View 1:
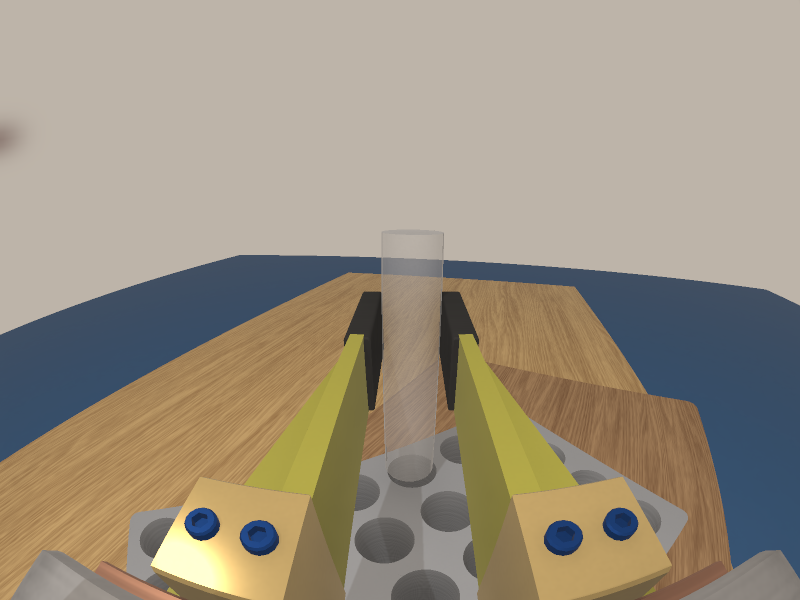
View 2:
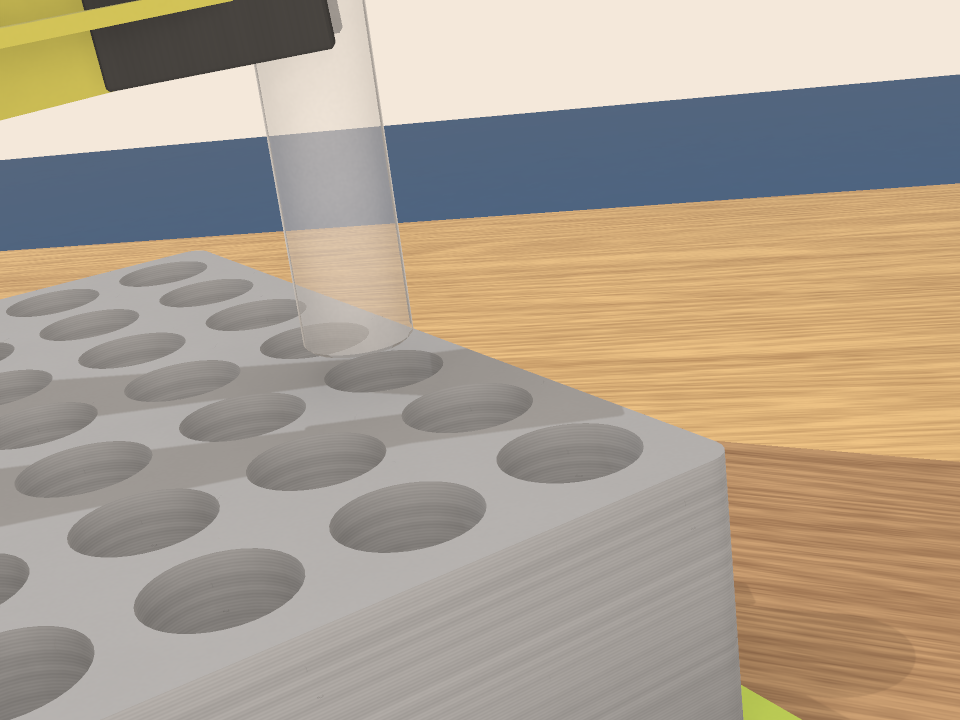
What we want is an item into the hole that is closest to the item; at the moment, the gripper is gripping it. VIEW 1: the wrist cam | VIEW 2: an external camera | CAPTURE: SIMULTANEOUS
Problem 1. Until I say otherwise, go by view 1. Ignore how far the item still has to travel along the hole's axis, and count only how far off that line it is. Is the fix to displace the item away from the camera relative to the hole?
Yes

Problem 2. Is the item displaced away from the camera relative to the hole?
No

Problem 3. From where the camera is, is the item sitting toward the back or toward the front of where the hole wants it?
front

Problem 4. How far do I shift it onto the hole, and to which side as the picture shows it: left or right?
1.5 mm to the right

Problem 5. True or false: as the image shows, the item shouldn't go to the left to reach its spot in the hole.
True
